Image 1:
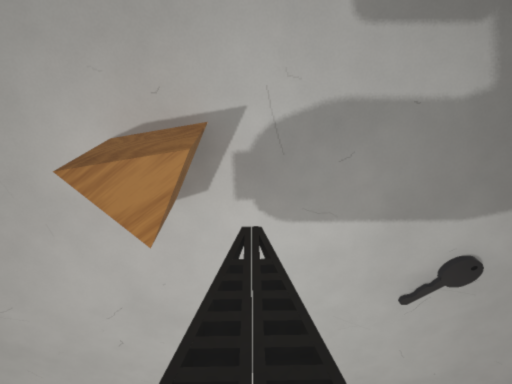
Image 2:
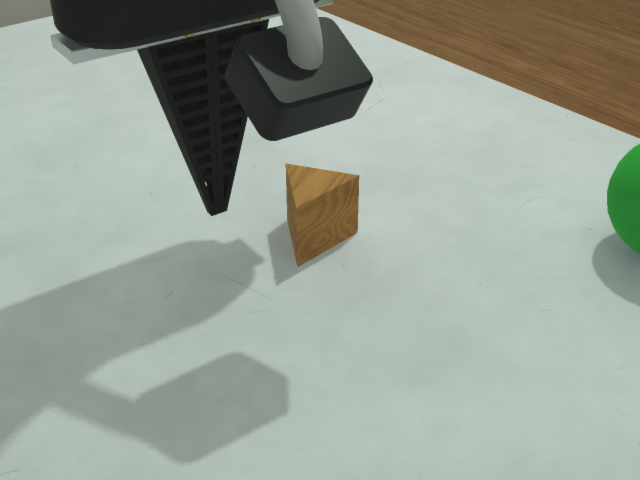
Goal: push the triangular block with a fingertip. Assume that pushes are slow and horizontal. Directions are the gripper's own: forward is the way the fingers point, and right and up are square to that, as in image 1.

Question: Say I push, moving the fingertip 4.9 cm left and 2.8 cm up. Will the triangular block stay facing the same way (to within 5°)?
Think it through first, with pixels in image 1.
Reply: The push goes from (251, 230) to (135, 177).
In image 1, it goes mostly left.
The center of mass is at (150, 172).
The push's line passes below the center of mass.
Pushing left, below the center of mass, turns it clockwise.
Answer: No.
